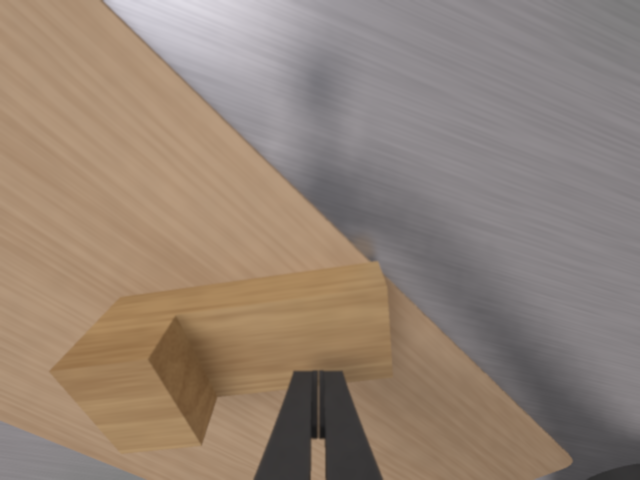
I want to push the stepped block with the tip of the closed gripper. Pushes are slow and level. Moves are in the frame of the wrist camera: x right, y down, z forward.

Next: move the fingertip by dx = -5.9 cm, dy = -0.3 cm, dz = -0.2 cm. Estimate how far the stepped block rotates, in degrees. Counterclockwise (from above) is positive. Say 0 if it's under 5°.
0
